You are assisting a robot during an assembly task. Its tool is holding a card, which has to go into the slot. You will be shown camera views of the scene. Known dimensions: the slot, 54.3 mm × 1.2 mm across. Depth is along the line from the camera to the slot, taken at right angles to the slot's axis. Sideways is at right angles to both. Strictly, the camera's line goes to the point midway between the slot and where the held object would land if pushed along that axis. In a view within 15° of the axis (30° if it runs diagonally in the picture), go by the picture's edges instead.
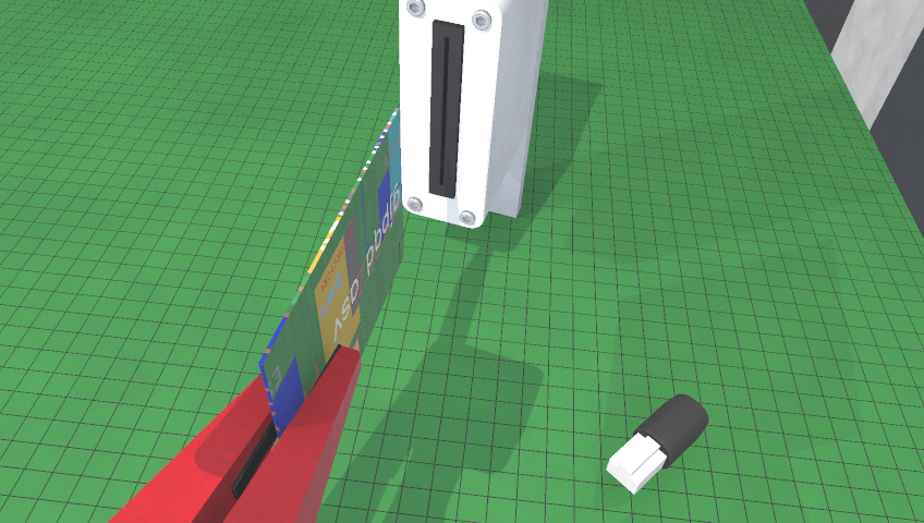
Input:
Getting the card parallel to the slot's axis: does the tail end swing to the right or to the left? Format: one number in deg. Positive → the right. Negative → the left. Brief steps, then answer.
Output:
Tip at x=400, y=187
50 mm back along its center line: x=340, y=315
If it were straight, that would be at x=323, y=309
The difference has a component of 18.0 px to the right
At about 4.19 px/mm, that's 18.0 / 4.19 = 4.3 mm
Its tail end leans asin(4.3 / 50) = 5° that way, so its tip points to the left
Answer: -5
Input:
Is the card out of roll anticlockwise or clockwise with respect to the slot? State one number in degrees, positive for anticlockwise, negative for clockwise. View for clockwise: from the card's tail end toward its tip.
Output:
1
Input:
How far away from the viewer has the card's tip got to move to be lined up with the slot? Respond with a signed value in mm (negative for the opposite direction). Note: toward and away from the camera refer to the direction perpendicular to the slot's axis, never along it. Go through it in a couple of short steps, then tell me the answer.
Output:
Tip at x=400, y=187, slot at x=443, y=118
Gap along the axis ≈ 31.1 mm
Pushed straight in, it lands at x=437, y=129
Its miss has a component of 12.9 px away from the viewer
Scale that way ≈ 2.53 px/mm
Offset = 12.9 / 2.53 = 5.1 mm
Answer: -5.1
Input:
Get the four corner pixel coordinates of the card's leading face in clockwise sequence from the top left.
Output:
x=396, y=111, x=399, y=112, x=404, y=251, x=401, y=251
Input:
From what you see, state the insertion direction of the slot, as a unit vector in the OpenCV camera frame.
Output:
[0.31, -0.66, 0.69]
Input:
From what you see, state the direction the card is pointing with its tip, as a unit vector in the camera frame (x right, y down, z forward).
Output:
[0.22, -0.69, 0.69]
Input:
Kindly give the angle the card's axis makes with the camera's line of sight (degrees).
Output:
43
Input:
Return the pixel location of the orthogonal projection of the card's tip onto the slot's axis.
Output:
x=407, y=176
